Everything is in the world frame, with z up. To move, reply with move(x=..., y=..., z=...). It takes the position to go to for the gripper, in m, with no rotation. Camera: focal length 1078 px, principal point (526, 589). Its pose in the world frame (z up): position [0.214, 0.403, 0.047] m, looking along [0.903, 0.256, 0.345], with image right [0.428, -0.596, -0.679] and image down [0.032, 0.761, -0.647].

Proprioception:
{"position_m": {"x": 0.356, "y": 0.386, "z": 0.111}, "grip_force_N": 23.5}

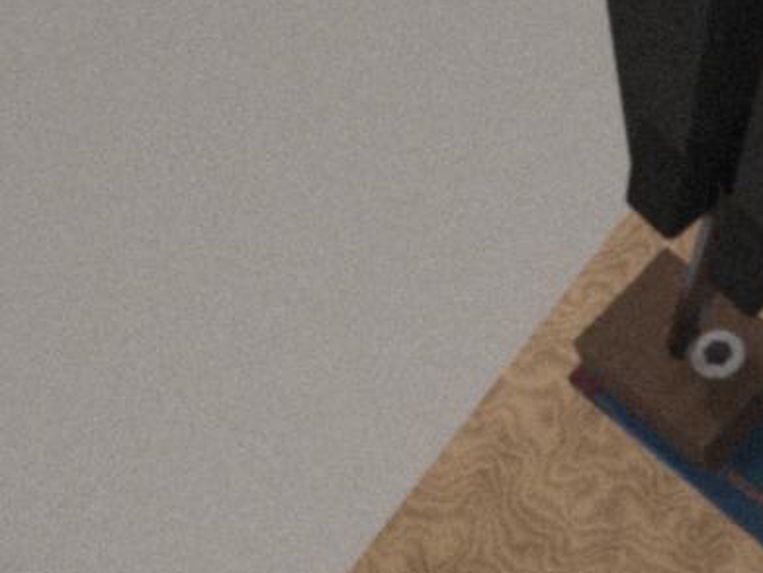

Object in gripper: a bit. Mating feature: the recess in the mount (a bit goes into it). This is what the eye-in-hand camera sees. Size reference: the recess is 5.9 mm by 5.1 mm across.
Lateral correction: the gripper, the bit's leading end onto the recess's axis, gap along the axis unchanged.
move(x=0.357, y=0.382, z=0.105)
